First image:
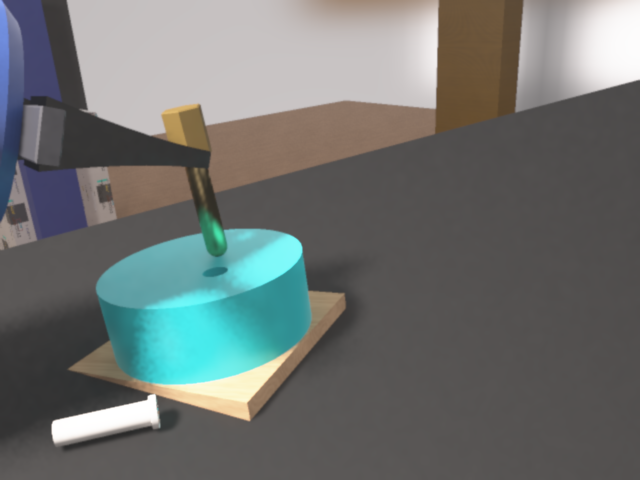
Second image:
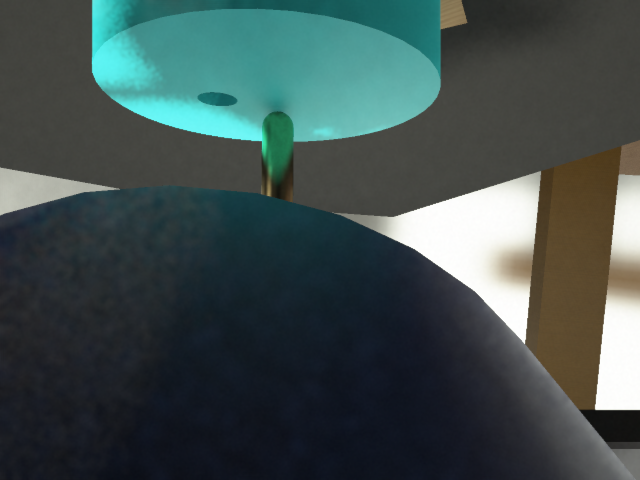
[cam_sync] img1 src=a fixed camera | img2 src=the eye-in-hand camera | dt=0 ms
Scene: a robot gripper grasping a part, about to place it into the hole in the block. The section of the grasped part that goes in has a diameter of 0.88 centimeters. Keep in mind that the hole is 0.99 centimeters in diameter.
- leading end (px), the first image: (219, 255)
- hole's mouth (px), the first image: (215, 271)
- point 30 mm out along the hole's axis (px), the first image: (199, 196)
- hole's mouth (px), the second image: (217, 99)
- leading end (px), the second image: (278, 112)
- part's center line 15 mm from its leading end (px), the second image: (277, 165)
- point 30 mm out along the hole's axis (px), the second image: (217, 217)
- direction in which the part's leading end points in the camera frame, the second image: [0.00, -1.00, 0.07]
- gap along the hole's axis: 0.2 mm
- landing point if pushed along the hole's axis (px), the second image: (278, 111)
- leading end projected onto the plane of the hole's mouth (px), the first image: (219, 256)
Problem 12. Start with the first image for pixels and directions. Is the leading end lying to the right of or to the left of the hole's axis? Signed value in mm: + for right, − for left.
2.8
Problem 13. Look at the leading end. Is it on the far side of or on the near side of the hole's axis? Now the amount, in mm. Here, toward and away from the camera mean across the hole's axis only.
far side, 17.1 mm
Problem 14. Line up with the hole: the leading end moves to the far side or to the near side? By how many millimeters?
near side, 17.1 mm
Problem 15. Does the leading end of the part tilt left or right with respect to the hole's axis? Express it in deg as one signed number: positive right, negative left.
3
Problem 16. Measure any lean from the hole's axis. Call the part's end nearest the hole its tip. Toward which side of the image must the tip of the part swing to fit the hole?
Left
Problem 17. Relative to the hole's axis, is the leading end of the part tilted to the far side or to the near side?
far side
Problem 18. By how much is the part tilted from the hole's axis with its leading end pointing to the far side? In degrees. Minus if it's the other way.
2
